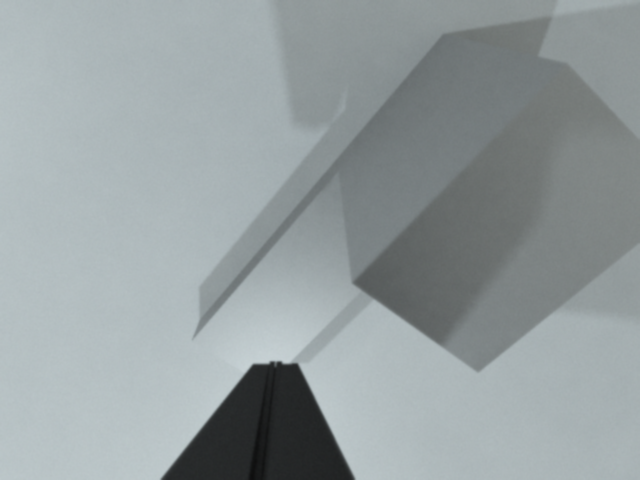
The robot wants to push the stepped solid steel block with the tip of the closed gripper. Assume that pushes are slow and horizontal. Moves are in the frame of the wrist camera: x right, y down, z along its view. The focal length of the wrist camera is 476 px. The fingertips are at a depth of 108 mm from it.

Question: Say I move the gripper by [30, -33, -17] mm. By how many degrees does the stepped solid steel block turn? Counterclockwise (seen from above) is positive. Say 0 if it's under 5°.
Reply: 0
